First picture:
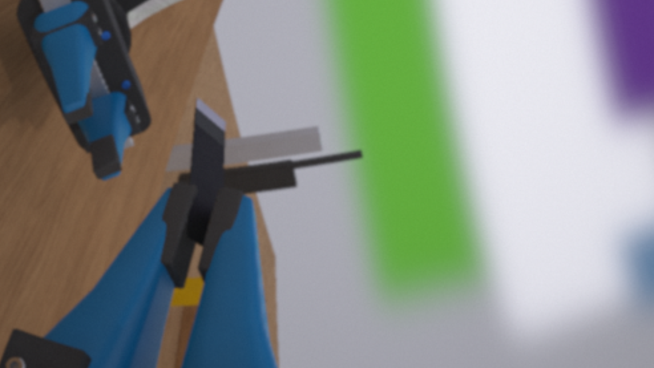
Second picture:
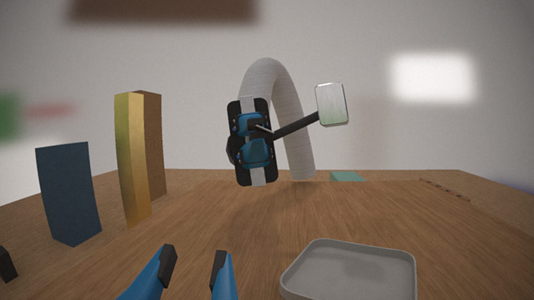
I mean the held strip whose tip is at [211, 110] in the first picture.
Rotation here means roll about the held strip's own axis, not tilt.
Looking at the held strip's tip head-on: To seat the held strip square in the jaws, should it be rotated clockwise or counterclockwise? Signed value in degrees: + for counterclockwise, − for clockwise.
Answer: 29
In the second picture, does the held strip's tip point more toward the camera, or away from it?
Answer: Toward
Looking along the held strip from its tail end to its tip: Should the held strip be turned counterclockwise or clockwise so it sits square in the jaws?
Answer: Clockwise
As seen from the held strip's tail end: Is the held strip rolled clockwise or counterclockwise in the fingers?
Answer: Counterclockwise
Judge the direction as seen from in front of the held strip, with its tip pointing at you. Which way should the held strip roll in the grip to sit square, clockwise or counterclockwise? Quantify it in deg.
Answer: Counterclockwise, 29°
